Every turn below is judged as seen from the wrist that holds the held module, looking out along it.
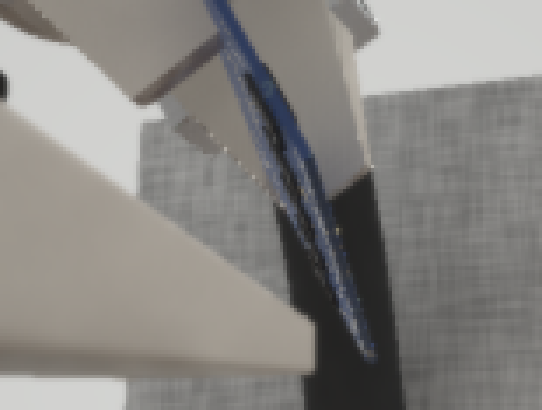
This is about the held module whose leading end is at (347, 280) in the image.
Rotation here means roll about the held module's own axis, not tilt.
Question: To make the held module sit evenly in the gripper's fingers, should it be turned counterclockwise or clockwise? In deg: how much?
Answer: 18° clockwise
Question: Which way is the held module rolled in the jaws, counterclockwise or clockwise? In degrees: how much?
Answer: 18° counterclockwise
